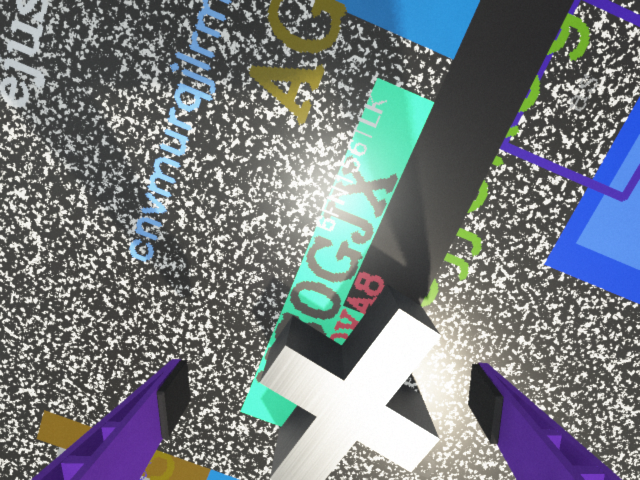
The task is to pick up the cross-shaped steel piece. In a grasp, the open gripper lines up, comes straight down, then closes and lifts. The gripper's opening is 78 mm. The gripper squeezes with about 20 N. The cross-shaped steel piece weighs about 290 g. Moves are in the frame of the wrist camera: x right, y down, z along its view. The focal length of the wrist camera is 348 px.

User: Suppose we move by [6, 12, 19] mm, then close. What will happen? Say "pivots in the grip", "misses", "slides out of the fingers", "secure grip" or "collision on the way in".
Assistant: secure grip

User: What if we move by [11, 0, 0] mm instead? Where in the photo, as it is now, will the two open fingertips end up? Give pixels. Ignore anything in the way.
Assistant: [229, 378] and [509, 382]
